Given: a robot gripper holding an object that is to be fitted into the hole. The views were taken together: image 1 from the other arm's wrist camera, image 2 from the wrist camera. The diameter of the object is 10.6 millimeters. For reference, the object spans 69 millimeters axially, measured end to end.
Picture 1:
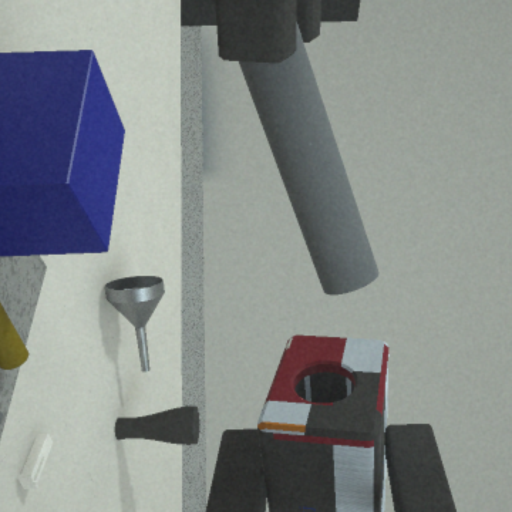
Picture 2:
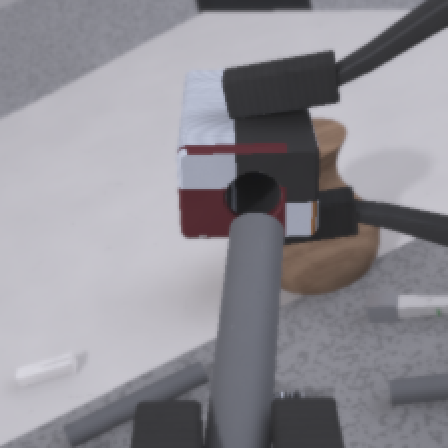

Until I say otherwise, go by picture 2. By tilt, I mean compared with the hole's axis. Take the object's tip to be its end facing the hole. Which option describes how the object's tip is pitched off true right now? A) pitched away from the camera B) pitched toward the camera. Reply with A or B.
B

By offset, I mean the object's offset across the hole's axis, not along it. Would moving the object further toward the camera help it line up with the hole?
No

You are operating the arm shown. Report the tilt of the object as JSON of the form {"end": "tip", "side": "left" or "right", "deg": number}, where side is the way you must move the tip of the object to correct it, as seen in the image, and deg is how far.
{"end": "tip", "side": "left", "deg": 7}
